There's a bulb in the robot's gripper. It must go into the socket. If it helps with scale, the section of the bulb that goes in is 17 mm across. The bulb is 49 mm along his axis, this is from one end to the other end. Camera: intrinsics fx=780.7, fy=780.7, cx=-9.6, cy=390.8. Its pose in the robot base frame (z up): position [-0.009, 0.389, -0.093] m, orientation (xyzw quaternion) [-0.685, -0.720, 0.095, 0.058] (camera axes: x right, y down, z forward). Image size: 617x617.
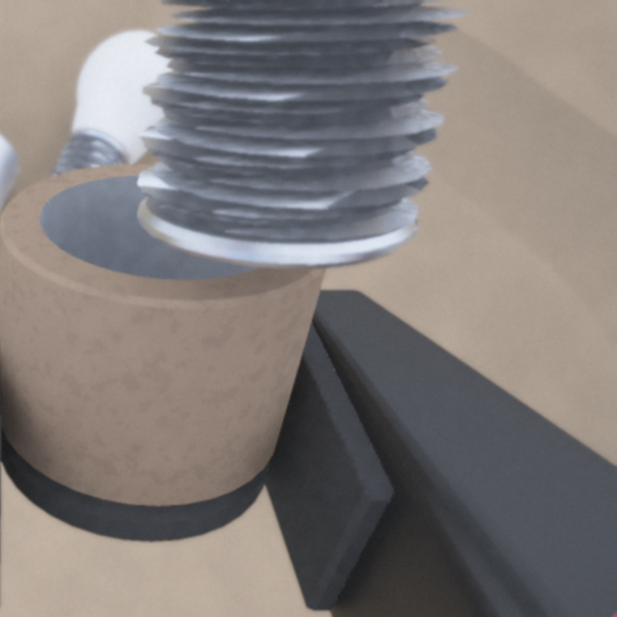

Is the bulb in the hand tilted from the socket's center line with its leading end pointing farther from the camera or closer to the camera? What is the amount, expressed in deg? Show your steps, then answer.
Leading end at x=268, y=226
10 mm back along its center line: x=293, y=54
If it were straight, that would be at x=306, y=58
The difference has a component of 5.2 px farther from the camera
At about 4.36 px/mm, that's 5.2 / 4.36 = 1.2 mm
Its rear end leans asin(1.2 / 10) = 7° that way, so its leading end points closer to the camera
=> 7° closer
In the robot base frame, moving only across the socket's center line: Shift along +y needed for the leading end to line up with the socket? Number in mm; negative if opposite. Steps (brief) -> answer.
Move right ≈ -7.2 mm, along [0.17, 0.98, 0.14]
Move farther from the camera ≈ 8.0 mm, along [-0.74, 0.22, -0.64]
y: -7.2 × 0.98 + 8.0 × 0.22 = -5.3 mm
=> -5.3
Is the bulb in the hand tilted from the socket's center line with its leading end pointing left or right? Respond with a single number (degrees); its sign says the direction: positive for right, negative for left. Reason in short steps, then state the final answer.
Leading end at x=268, y=226
10 mm back along its center line: x=293, y=54
If it were straight, that would be at x=306, y=58
The difference has a component of 12.8 px left
At about 18.73 px/mm, that's 12.8 / 18.73 = 0.7 mm
Its rear end leans asin(0.7 / 10) = 4° that way, so its leading end points right
=> 4
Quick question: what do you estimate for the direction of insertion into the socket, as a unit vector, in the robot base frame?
[0.65, 0.00, -0.76]
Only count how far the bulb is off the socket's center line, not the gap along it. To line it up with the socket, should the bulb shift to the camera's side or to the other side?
the other side
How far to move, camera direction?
8.0 mm away from the camera.
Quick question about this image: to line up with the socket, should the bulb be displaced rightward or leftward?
It should be displaced leftward.
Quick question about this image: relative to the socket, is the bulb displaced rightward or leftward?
It's displaced rightward.
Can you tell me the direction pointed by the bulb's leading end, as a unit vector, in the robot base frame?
[0.75, 0.04, -0.66]
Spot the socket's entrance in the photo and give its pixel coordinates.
x=160, y=221
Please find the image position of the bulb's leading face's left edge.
x=145, y=219
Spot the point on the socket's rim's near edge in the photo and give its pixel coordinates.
x=144, y=276
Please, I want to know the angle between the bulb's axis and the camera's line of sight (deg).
73
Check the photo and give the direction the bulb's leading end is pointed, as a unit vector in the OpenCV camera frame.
[0.03, 0.87, 0.49]
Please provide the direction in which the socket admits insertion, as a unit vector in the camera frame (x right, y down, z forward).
[0.00, 0.80, 0.60]
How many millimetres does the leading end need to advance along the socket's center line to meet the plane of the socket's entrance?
4.1 mm
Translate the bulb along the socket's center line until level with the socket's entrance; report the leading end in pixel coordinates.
x=255, y=283
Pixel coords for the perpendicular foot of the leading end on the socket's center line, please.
x=168, y=168
